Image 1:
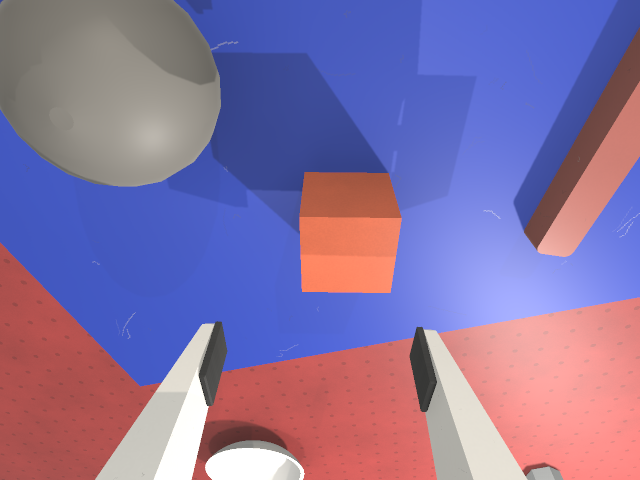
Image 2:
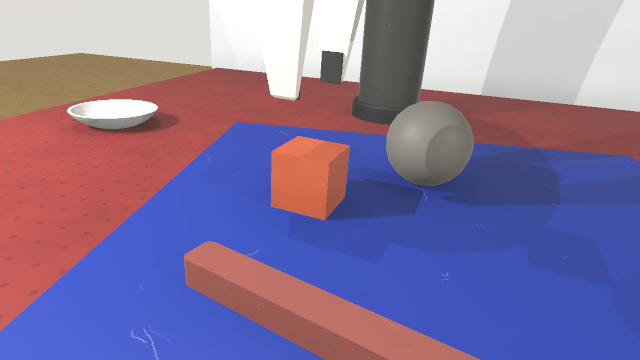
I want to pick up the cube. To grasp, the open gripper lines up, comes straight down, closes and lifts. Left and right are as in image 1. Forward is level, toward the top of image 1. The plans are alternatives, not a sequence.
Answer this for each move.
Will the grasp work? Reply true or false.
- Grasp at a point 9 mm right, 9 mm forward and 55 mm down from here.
true
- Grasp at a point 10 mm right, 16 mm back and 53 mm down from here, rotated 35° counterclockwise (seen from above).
false
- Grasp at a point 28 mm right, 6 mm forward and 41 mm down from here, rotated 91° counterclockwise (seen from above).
true
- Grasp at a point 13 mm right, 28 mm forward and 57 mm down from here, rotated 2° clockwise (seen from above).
true
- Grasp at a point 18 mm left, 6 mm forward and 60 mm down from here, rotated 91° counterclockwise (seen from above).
false
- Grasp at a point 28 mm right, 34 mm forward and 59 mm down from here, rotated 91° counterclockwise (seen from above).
false
